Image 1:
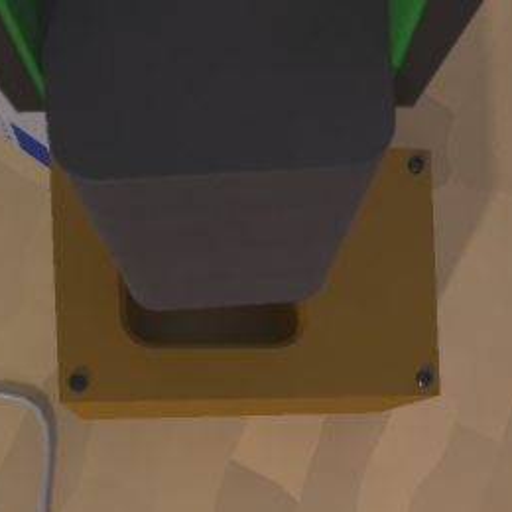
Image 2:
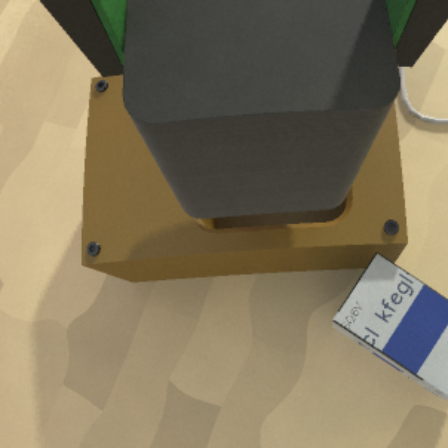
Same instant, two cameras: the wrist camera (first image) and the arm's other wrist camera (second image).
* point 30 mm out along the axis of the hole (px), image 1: (224, 209)
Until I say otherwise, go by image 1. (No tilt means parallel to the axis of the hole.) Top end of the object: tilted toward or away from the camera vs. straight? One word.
toward
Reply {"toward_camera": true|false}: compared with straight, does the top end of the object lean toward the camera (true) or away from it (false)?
{"toward_camera": true}
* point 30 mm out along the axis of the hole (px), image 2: (256, 117)
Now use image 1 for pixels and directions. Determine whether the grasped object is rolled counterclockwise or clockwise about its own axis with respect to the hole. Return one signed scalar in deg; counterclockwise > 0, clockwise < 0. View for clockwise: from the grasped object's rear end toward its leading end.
2
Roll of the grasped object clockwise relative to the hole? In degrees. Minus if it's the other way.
-2
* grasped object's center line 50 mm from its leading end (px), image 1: (216, 82)
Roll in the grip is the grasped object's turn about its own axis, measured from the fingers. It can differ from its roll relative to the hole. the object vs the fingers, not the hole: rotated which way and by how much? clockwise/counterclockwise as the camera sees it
counterclockwise, 2°
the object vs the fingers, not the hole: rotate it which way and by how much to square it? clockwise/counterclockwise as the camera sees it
clockwise, 2°
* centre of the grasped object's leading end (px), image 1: (222, 208)
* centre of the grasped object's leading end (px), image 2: (259, 136)
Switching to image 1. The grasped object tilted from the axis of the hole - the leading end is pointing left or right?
right
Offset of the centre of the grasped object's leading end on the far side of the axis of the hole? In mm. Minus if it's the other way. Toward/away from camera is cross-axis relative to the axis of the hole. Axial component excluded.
3.3
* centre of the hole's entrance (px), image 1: (213, 254)
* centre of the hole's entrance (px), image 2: (268, 153)
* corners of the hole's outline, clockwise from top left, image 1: (120, 162), (295, 170), (302, 341), (127, 342)
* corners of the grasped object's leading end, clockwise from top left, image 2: (176, 75), (332, 64), (349, 208), (180, 221)
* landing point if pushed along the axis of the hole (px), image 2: (268, 161)
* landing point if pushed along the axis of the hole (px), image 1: (213, 242)
